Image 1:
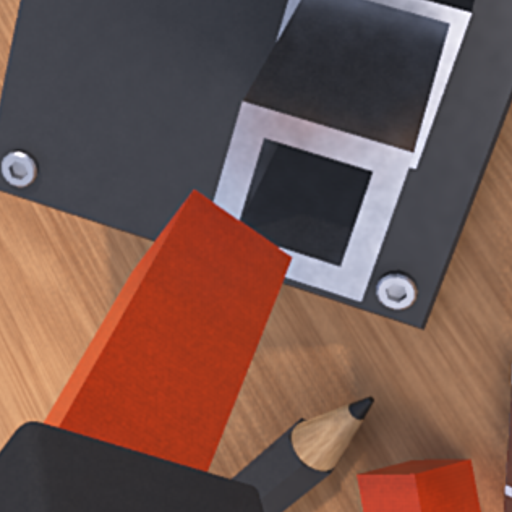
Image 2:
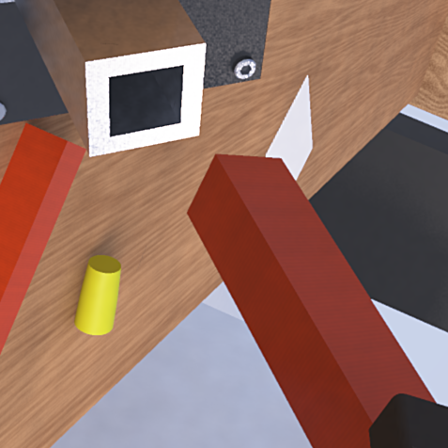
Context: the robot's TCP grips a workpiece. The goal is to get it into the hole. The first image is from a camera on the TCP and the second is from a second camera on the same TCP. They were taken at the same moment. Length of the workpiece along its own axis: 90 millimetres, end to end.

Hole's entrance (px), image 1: (302, 203)
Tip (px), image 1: (210, 264)
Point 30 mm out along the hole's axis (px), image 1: (248, 333)
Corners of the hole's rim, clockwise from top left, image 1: (264, 137), (373, 171), (340, 267), (235, 233)
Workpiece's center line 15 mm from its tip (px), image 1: (174, 337)
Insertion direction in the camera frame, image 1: [0.35, -0.42, 0.84]
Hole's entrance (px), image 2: (146, 101)
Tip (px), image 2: (234, 185)
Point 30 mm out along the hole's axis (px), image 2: (223, 240)
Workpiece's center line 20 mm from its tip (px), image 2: (293, 286)
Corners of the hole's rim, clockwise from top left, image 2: (108, 76), (184, 64), (181, 123), (109, 137)
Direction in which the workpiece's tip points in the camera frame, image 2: [-0.46, -0.74, 0.48]
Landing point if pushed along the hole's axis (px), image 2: (182, 96)
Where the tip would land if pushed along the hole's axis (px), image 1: (250, 183)
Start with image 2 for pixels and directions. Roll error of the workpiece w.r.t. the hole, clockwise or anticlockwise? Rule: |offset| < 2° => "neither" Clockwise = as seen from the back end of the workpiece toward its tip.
Clockwise
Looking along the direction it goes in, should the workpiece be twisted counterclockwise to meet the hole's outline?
Yes.
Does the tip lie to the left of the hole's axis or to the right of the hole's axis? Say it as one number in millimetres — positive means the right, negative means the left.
5.2
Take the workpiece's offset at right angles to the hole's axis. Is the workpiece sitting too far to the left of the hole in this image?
No
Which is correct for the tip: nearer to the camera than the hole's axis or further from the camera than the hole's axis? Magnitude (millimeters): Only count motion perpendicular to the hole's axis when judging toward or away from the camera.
2.7 mm further
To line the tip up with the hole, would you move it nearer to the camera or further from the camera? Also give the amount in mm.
2.7 mm nearer
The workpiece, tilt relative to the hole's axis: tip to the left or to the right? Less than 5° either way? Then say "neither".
neither
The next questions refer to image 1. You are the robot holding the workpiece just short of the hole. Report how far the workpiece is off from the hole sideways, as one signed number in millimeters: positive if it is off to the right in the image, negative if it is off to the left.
-5.8 mm
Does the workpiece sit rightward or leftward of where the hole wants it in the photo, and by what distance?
Leftward, 5.8 mm
